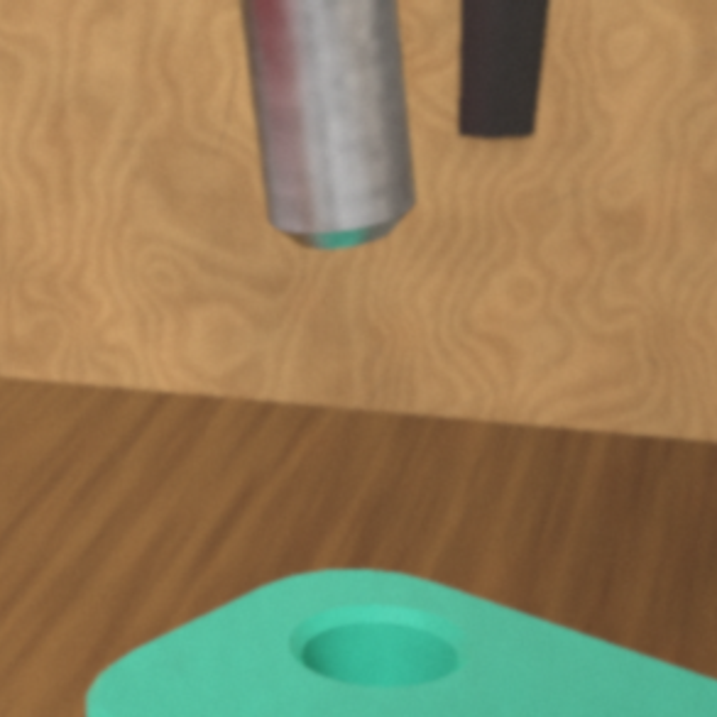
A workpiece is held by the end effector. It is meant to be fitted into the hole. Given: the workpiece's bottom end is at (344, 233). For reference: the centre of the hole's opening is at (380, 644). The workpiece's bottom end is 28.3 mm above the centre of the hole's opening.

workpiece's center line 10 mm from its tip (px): (325, 70)
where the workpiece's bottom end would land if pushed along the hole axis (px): (330, 642)

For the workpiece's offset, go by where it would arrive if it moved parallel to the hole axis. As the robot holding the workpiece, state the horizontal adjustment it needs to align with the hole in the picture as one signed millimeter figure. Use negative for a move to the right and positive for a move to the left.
-3 mm

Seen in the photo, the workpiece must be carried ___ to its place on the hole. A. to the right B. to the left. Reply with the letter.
A

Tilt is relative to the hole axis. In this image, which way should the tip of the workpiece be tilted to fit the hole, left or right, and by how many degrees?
Left, 8 degrees
